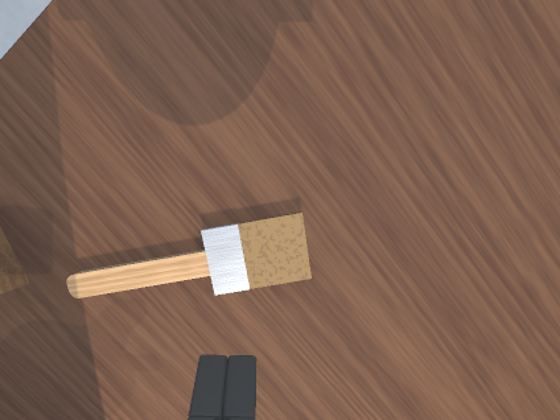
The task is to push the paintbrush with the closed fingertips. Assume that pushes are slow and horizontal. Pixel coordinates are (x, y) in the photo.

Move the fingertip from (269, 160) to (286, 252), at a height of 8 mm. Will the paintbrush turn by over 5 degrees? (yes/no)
yes

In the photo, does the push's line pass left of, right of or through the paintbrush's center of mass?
Right of it

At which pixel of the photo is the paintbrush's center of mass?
(210, 261)

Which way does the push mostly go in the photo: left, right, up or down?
down
